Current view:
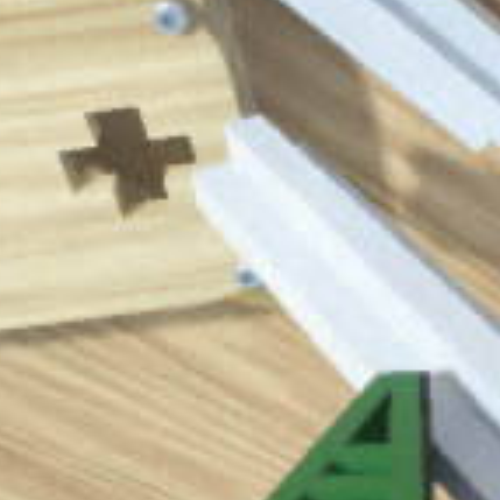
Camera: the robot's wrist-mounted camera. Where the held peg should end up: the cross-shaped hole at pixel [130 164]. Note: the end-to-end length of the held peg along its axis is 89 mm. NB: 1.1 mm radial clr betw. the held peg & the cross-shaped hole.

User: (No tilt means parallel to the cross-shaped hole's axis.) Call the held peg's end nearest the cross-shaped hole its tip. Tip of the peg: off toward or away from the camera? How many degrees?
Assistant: Away, 16.9°
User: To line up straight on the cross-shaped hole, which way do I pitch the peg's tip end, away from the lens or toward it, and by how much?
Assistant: Toward the lens, 16.9°
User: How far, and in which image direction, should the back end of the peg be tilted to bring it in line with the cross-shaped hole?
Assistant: 22.9° to the left
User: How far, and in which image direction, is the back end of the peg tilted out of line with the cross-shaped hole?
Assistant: 22.9° to the right
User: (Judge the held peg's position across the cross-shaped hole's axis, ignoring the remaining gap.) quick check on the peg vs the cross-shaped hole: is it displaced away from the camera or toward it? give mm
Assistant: toward the camera, 6.5 mm
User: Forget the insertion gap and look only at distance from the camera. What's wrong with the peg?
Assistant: Too close to the camera.
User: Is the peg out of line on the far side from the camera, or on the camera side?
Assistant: On the camera side, 6.5 mm.
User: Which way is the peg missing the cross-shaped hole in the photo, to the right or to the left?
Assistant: It's missing it to the right.
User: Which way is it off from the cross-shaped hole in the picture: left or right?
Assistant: Right
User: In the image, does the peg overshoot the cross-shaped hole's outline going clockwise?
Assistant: Yes.
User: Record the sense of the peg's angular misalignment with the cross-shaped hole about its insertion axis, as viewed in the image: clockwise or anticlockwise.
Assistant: clockwise
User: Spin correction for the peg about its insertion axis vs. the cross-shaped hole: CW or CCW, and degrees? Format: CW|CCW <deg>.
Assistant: CCW 7.0
